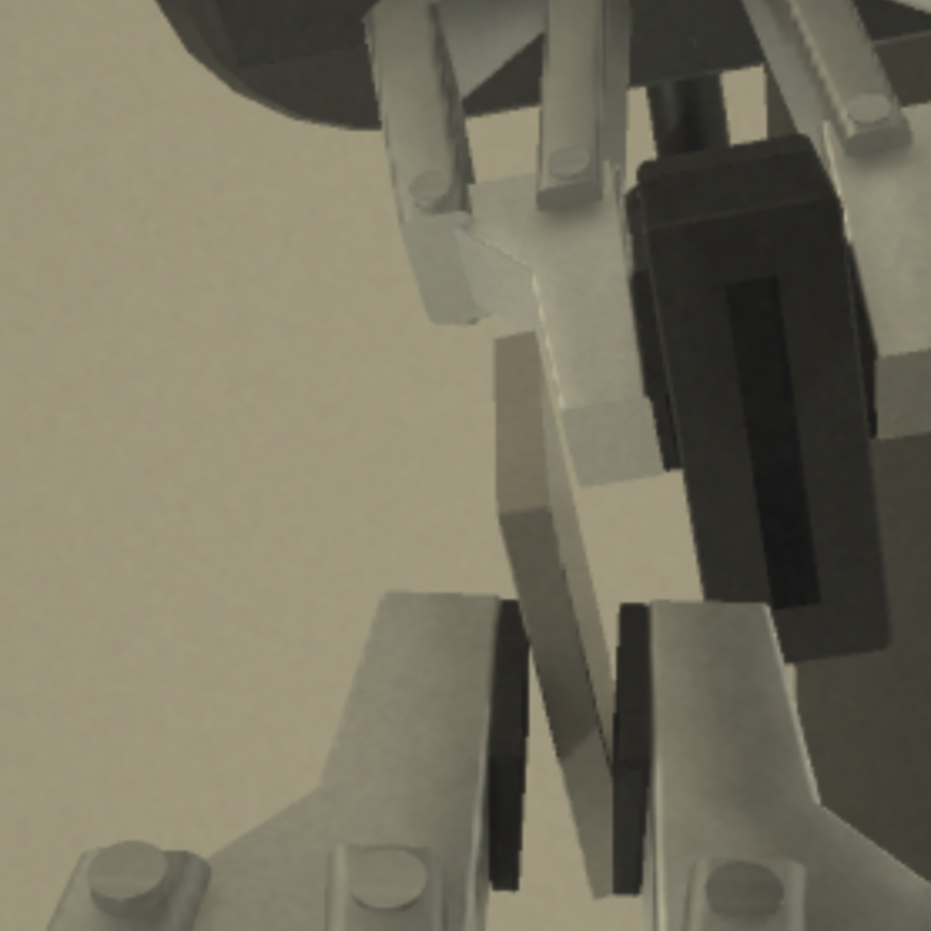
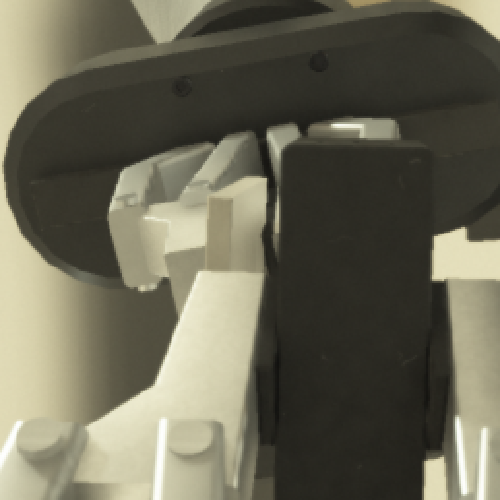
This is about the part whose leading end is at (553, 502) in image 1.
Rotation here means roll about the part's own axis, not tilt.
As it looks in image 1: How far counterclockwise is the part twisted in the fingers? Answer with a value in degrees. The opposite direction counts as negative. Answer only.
13
